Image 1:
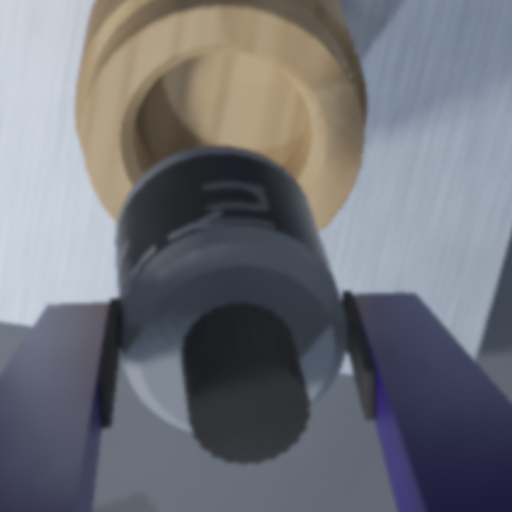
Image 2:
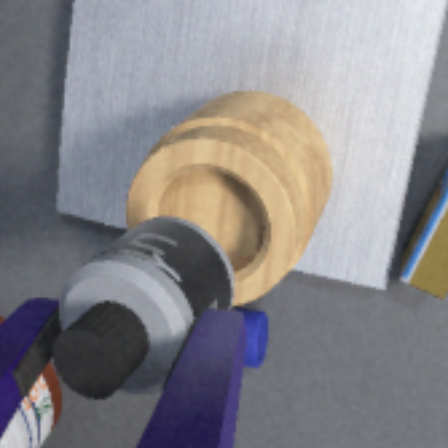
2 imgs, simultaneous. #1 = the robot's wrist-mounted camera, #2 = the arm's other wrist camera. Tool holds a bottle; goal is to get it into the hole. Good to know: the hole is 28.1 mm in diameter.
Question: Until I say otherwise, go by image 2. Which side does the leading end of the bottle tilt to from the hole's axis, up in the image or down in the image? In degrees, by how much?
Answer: down, 3°
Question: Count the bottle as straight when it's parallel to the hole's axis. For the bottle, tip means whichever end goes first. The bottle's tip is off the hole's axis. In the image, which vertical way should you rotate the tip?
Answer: Up
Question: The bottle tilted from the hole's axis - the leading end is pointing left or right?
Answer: right
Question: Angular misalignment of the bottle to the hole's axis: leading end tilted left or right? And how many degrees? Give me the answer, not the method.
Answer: right, 4°
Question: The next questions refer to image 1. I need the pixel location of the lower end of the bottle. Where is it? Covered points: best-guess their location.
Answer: (213, 228)
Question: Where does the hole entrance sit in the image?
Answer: (223, 141)
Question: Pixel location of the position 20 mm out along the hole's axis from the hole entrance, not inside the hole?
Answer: (227, 196)
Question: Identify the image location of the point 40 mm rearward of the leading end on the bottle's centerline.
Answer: (248, 404)
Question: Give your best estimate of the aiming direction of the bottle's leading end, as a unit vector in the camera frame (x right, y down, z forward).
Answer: [-0.08, -0.38, 0.92]
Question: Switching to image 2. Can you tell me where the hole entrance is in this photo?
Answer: (207, 226)
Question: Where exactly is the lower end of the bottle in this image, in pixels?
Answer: (178, 274)
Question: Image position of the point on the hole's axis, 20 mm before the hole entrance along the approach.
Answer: (181, 259)
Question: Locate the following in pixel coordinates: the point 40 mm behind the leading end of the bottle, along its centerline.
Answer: (90, 360)
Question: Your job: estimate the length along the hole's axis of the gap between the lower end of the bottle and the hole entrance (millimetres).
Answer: 29 mm
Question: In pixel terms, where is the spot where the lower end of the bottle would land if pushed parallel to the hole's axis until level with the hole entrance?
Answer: (216, 224)
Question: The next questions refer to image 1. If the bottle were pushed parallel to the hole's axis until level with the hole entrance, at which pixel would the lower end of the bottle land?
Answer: (208, 146)
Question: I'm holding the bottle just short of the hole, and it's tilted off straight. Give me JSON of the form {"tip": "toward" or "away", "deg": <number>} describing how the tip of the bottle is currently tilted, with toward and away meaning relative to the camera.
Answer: {"tip": "toward", "deg": 3}
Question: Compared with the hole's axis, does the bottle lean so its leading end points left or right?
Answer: left
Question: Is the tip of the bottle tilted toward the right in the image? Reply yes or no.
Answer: no
